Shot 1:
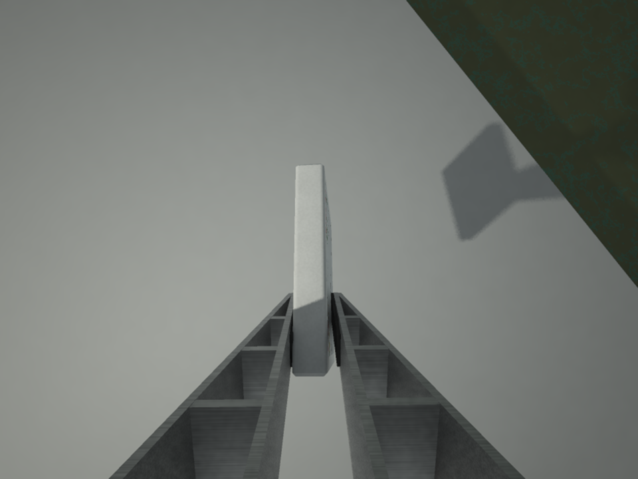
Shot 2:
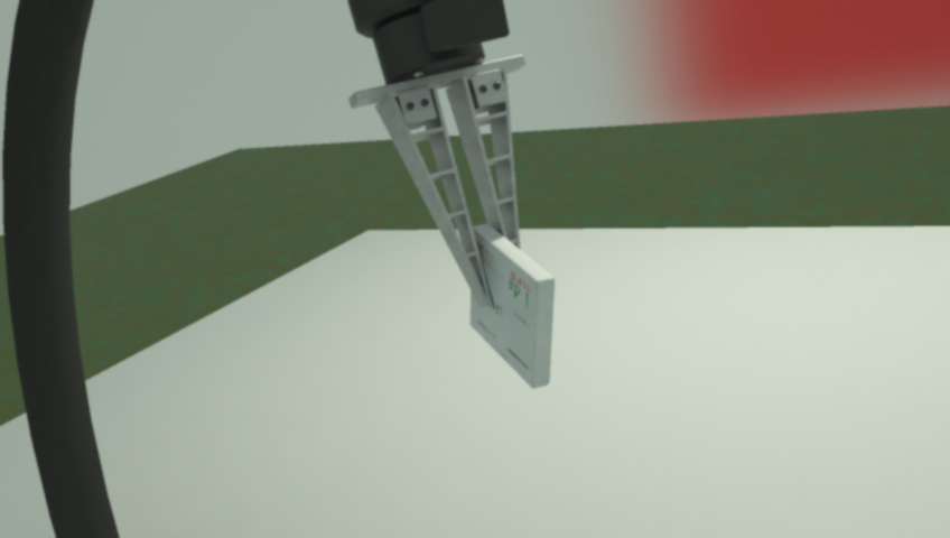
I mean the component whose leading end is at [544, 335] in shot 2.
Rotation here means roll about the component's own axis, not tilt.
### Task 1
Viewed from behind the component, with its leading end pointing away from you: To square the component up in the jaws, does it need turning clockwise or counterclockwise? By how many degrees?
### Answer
5.5° clockwise

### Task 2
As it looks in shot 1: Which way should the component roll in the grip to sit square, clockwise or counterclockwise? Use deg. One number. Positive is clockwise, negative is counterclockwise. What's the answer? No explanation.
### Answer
5.5

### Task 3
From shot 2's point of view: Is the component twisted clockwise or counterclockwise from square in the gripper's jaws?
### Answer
clockwise

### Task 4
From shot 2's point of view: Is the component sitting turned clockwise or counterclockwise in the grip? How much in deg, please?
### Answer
5.5° clockwise

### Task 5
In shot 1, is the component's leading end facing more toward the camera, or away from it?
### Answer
away
